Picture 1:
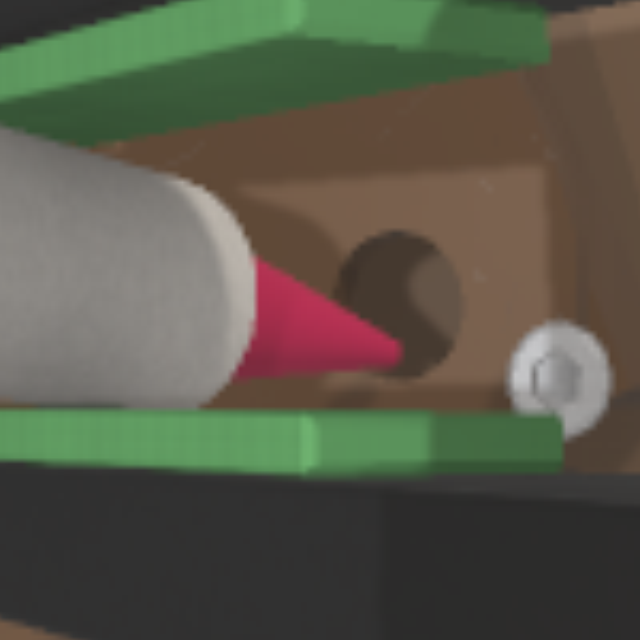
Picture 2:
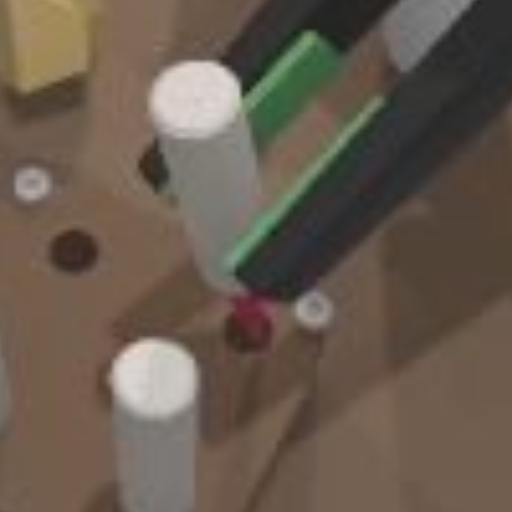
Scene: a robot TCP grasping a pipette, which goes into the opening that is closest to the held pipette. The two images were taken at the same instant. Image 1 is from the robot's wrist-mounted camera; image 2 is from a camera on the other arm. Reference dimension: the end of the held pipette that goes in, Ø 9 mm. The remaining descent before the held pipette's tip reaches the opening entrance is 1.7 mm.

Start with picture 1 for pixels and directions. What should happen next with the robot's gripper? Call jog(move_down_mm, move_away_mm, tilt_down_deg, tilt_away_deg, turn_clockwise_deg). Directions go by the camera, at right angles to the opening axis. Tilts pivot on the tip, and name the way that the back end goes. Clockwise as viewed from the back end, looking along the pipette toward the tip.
jog(-3.0, 0.1, 3, -9, 0)
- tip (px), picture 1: (388, 352)
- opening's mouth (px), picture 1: (397, 306)
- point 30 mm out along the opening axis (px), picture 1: (255, 284)
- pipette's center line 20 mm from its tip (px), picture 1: (253, 320)
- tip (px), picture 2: (258, 338)
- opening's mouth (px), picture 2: (248, 330)
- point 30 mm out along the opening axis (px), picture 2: (256, 249)
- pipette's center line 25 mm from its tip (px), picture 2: (242, 278)
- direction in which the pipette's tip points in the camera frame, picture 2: [0.15, 0.39, 0.91]
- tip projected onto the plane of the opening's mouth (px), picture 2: (258, 342)
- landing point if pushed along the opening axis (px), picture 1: (395, 353)
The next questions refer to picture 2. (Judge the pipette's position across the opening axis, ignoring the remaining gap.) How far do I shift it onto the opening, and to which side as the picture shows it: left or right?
2.0 mm to the left
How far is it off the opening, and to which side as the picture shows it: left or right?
2.0 mm to the right
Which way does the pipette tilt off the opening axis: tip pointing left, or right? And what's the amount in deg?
9 degrees right
